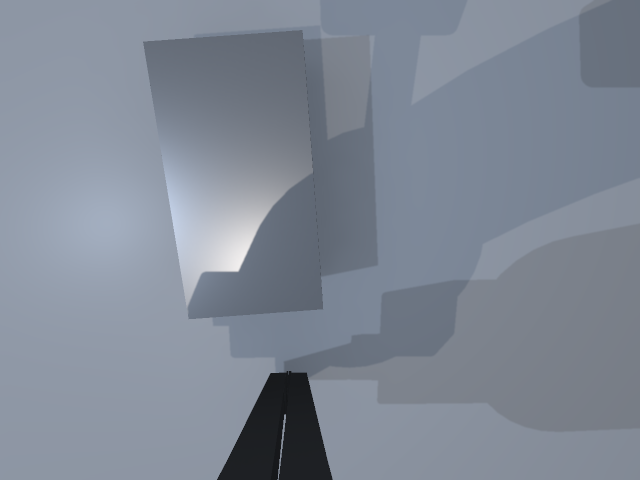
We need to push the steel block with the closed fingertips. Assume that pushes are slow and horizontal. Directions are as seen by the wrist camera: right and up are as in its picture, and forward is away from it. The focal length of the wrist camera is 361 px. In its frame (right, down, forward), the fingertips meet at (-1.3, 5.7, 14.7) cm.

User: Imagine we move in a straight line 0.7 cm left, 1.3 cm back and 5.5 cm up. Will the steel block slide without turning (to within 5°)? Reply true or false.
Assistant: true

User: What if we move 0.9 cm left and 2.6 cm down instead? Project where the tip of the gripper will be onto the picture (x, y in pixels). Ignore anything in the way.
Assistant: (267, 445)

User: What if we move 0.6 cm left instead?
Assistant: (273, 380)

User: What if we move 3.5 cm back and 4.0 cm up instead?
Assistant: (279, 294)

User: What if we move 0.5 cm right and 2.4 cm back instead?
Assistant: (296, 407)
